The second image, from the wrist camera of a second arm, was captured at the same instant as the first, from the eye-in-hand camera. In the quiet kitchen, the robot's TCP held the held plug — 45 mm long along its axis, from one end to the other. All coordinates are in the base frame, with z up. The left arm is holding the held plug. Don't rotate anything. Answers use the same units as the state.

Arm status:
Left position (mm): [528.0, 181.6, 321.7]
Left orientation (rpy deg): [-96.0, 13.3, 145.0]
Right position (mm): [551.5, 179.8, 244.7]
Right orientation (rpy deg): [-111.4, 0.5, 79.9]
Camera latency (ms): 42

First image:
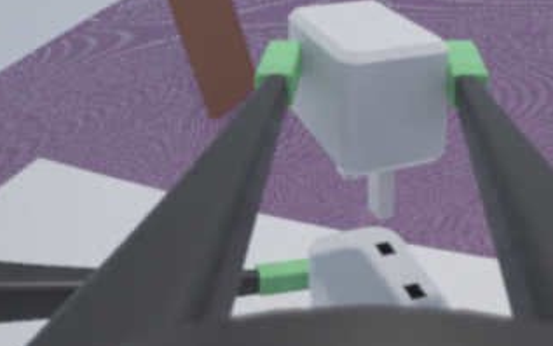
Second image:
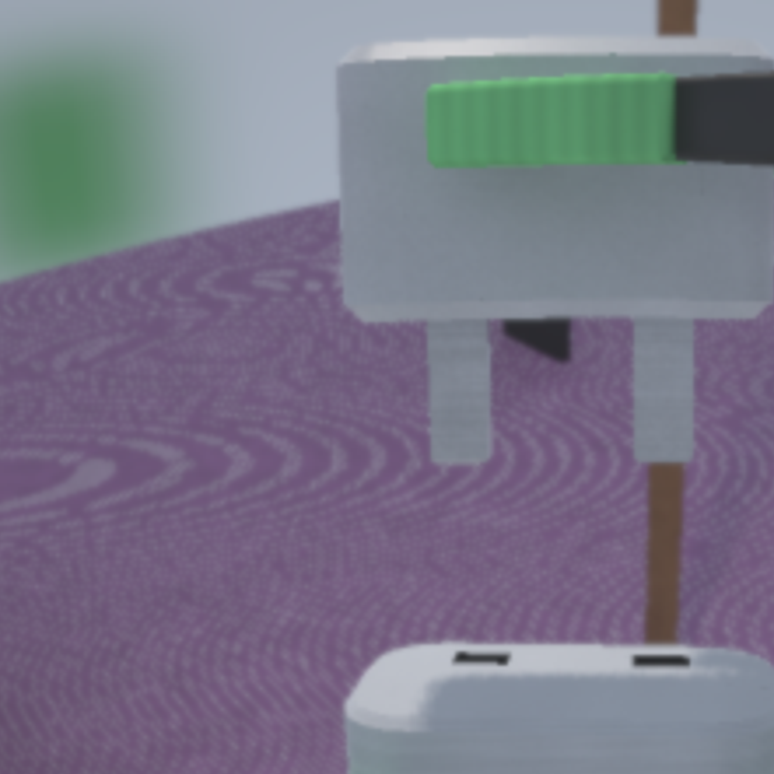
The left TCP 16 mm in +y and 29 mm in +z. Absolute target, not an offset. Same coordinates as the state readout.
[528.0, 197.6, 350.7]
